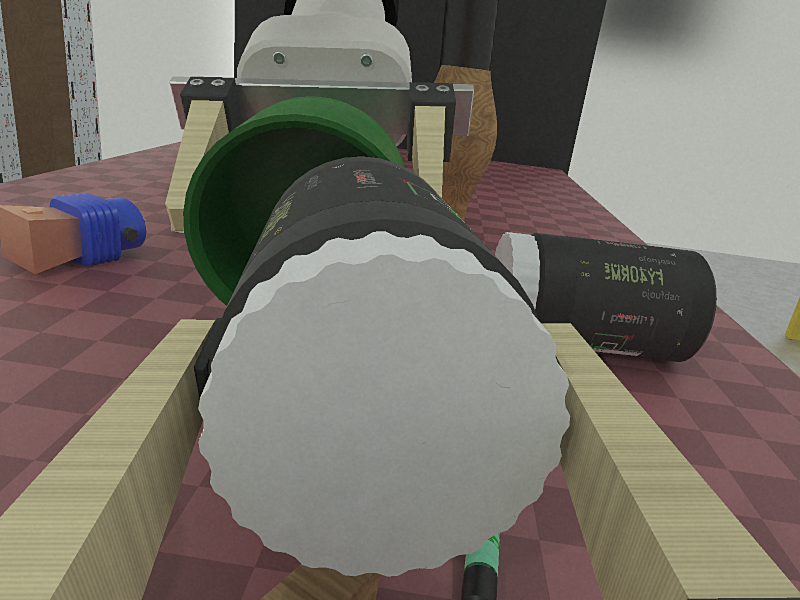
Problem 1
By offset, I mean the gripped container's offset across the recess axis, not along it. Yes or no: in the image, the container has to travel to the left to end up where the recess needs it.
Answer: Yes

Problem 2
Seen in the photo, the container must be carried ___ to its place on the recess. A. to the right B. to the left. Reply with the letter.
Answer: B

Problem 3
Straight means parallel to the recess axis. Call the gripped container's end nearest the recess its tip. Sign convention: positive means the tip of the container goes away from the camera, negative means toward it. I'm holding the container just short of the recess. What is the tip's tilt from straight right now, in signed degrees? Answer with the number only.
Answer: 5.5

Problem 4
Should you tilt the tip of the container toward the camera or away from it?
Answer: toward

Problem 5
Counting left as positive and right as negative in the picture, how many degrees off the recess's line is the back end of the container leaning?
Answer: -3.1°

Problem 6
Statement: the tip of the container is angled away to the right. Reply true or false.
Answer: false

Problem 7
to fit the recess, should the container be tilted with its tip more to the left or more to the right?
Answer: right
